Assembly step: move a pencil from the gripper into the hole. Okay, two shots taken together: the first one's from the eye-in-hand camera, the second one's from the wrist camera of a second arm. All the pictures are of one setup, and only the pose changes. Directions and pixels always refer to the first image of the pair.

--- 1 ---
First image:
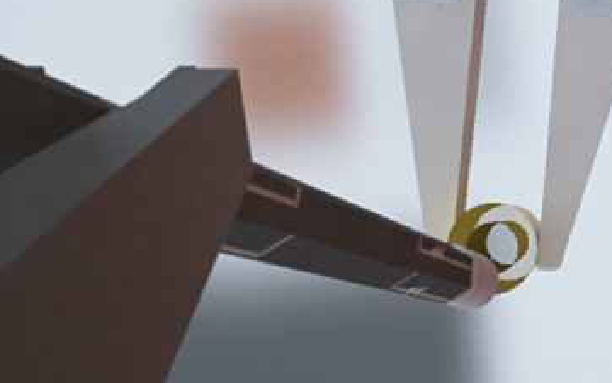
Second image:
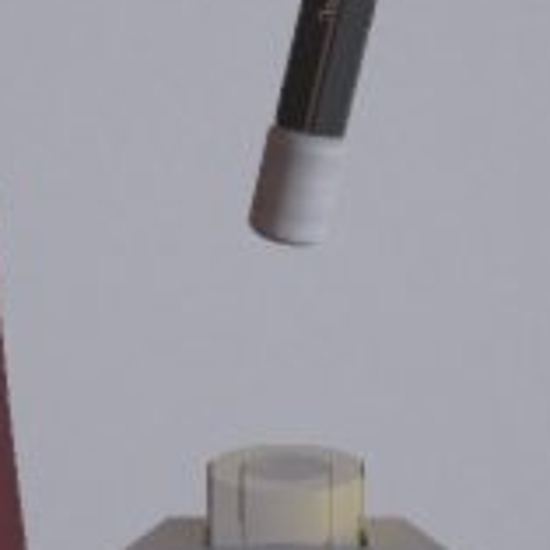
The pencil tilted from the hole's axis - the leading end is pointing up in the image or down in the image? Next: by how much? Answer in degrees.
Down, 10.0 degrees

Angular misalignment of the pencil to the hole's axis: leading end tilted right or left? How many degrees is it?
Right, 11.8 degrees

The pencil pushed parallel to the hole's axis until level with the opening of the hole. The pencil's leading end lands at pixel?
(491, 271)

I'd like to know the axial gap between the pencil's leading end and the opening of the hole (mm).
30.1 mm

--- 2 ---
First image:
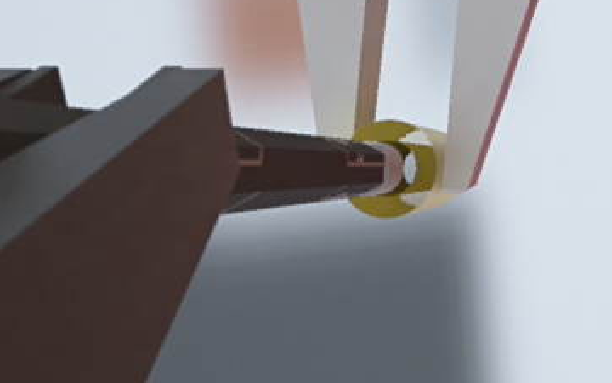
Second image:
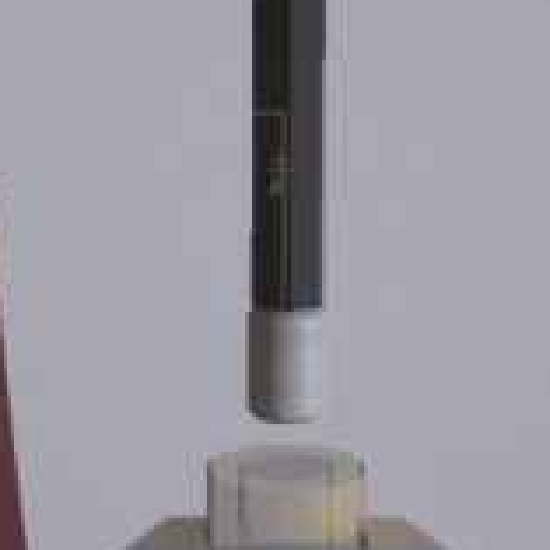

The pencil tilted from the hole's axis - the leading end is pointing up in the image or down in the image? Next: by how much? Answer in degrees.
0.0 degrees

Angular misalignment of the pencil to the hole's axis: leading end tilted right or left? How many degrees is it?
0.0 degrees

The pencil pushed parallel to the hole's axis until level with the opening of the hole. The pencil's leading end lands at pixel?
(387, 168)

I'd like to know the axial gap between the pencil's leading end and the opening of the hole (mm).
7.0 mm
